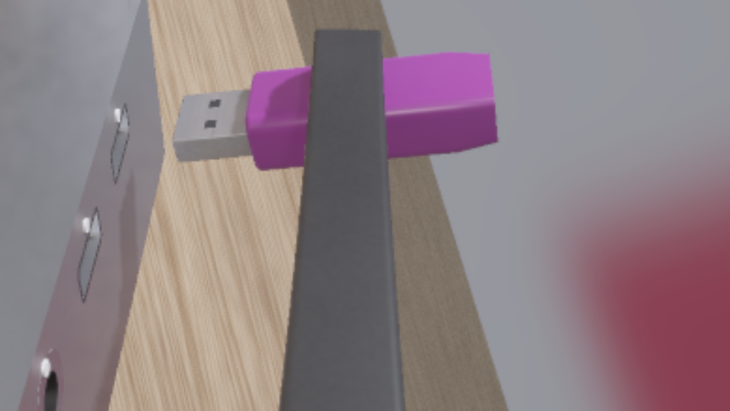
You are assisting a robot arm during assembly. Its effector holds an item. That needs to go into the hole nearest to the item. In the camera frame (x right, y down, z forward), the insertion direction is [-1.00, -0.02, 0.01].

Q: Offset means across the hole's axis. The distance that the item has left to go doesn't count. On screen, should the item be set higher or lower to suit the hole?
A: lower
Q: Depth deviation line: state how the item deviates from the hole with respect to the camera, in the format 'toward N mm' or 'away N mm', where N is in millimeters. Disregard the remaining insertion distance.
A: away 2.7 mm
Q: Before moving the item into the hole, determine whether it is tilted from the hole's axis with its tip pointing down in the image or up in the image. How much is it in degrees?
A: 6° down
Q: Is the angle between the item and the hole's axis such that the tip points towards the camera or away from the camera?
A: Away
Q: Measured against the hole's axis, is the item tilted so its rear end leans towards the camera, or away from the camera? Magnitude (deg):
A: 7° towards
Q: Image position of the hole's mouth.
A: [120, 143]
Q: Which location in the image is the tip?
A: [180, 128]
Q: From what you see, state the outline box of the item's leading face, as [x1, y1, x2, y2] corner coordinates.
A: [170, 94, 189, 163]
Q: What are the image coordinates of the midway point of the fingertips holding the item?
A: [347, 89]
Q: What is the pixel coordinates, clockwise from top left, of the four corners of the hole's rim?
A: [125, 106], [128, 131], [115, 181], [111, 155]
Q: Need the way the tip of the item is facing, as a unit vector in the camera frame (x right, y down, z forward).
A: [-0.99, 0.09, 0.13]
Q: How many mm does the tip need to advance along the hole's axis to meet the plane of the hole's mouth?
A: 8.9 mm
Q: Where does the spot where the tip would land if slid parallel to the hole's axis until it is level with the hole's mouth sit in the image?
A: [124, 127]
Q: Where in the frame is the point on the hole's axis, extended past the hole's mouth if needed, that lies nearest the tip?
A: [177, 143]
